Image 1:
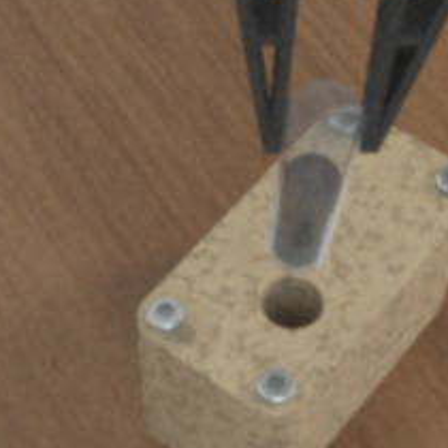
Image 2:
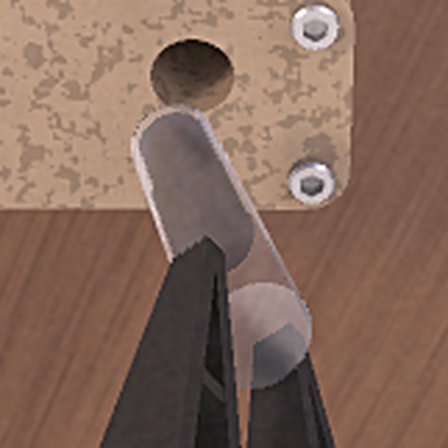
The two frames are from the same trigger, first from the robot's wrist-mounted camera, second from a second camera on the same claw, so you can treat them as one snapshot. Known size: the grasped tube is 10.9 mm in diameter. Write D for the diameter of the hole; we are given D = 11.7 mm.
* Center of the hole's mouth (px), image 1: (292, 302)
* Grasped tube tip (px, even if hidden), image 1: (297, 246)
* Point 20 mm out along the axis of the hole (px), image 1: (302, 232)
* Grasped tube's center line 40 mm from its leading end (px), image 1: (320, 137)
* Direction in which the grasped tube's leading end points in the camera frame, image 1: [0.01, 0.15, 0.99]
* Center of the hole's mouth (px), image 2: (192, 76)
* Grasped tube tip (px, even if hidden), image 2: (171, 141)
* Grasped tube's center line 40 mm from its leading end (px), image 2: (243, 304)
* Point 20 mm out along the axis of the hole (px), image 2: (186, 161)
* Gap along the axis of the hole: 13 mm
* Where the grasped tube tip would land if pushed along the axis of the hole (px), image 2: (176, 88)
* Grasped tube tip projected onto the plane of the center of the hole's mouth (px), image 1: (291, 289)
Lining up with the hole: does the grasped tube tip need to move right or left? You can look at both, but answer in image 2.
Right
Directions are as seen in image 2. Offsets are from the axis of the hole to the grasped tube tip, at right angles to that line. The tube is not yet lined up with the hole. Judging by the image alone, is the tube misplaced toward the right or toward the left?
Toward the left
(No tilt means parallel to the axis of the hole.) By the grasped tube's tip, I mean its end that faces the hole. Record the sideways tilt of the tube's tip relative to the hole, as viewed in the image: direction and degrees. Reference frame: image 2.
Left, 12.5°
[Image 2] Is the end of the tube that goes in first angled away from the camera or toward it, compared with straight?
away
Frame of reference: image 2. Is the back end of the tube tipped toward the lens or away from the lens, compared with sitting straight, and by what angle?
Toward the lens, 10.9°
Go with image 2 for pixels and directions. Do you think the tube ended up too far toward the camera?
No
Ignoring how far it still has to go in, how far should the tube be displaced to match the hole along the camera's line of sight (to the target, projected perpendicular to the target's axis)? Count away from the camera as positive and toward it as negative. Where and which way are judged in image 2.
-2 mm
